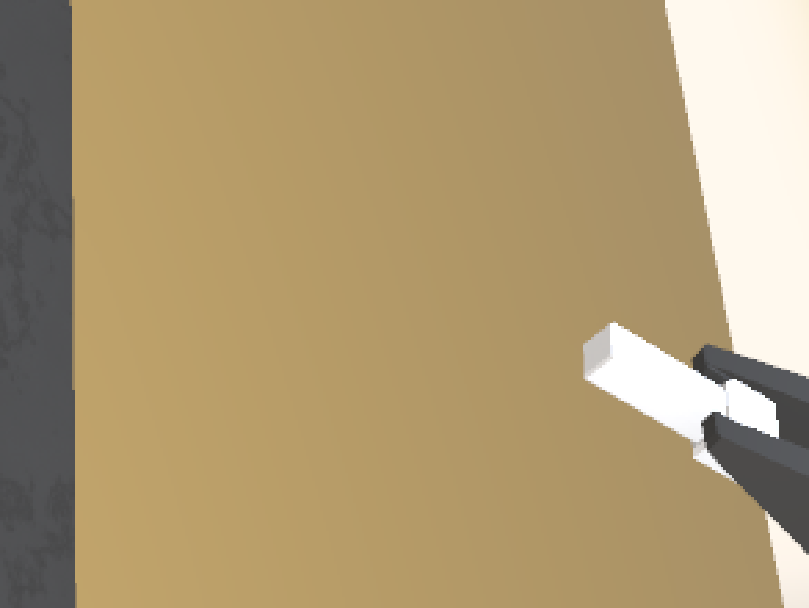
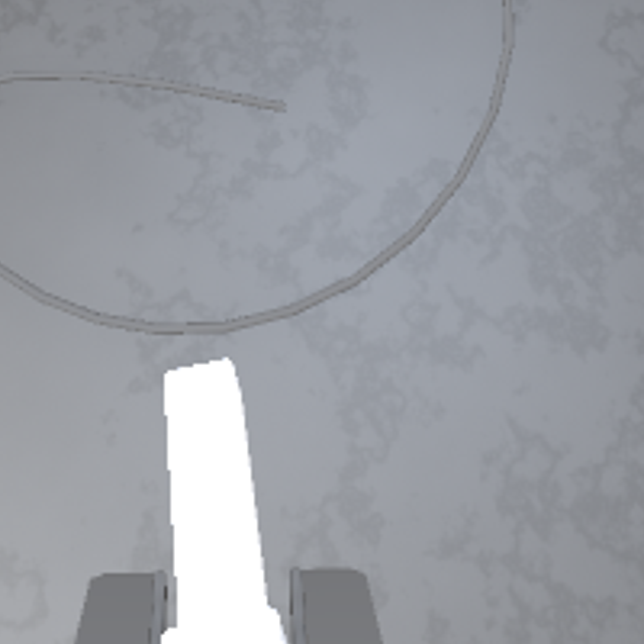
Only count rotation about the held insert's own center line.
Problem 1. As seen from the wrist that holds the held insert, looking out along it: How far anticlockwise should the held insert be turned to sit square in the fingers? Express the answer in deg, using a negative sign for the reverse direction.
-9
